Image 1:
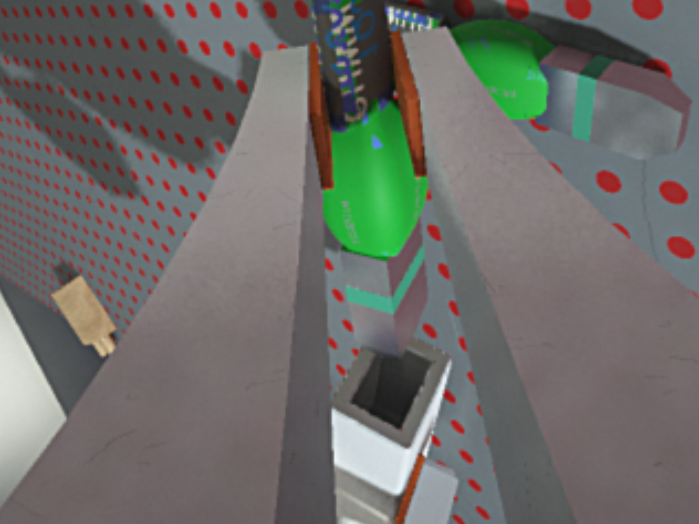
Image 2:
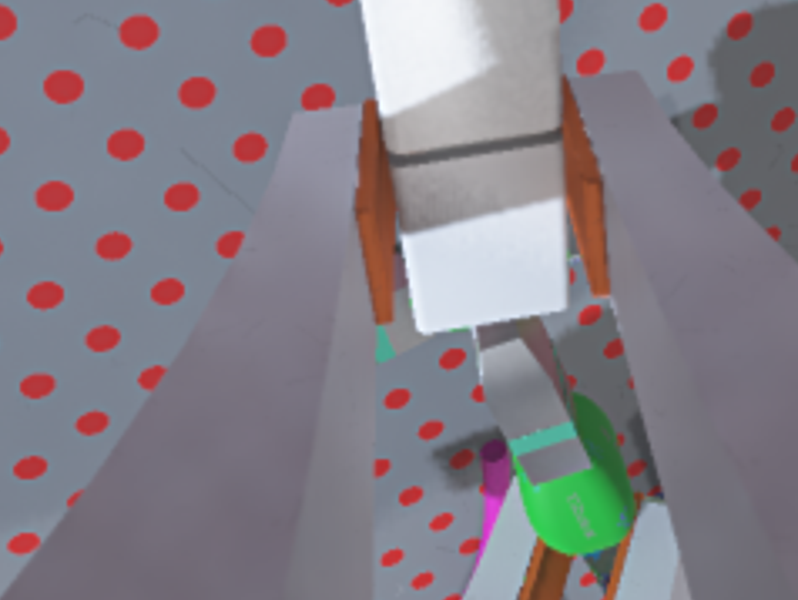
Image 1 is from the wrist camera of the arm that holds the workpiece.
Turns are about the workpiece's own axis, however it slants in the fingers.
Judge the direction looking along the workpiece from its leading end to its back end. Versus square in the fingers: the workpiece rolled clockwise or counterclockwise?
counterclockwise
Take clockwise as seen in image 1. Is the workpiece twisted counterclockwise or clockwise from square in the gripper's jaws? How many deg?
30° clockwise
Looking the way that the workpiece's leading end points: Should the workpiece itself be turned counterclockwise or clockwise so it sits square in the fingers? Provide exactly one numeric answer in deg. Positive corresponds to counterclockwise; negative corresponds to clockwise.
30
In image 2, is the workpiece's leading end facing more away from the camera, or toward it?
toward
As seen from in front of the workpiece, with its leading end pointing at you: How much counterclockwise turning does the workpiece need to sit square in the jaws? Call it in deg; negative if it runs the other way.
-30
